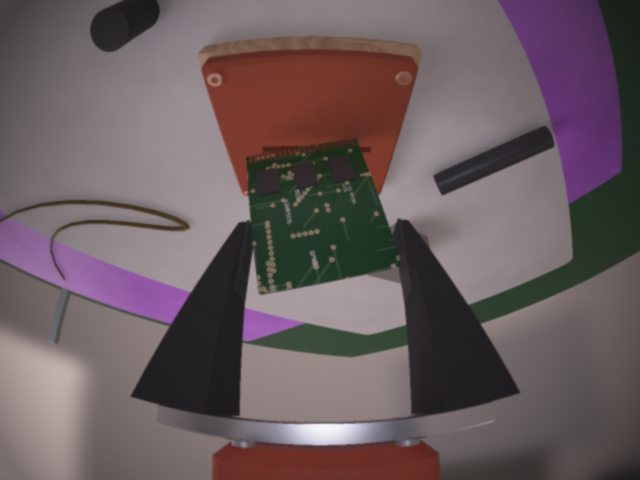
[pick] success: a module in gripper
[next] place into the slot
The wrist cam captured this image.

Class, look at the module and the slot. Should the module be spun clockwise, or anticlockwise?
clockwise

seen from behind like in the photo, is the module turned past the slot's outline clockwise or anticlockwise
anticlockwise

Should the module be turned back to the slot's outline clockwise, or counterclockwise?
clockwise

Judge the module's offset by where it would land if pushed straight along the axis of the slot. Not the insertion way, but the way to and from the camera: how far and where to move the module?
5 mm farther from the camera

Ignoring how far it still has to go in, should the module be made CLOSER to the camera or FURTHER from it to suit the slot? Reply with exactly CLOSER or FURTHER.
FURTHER

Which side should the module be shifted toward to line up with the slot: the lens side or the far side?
the far side

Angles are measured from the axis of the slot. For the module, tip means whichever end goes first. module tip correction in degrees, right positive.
11

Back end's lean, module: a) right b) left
a

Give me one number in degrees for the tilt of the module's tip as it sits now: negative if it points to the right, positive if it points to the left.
+11°

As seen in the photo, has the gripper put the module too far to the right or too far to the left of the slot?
It has put it too far to the left.
